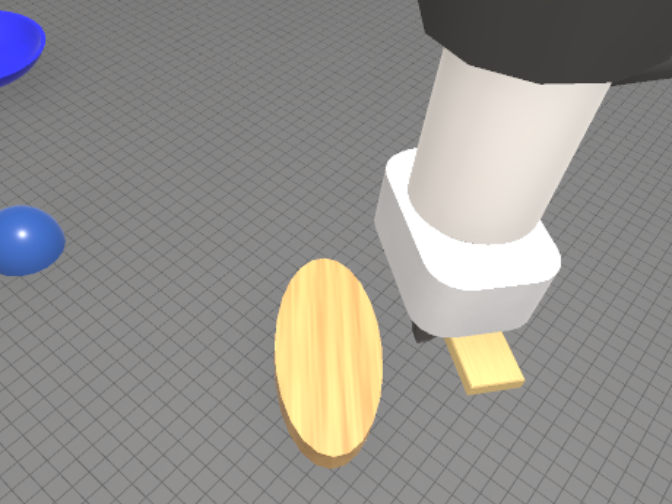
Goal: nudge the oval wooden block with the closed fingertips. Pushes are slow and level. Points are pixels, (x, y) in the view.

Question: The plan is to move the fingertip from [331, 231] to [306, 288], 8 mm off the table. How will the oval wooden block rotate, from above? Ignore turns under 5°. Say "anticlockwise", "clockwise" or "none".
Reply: anticlockwise

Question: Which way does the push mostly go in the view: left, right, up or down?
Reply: down
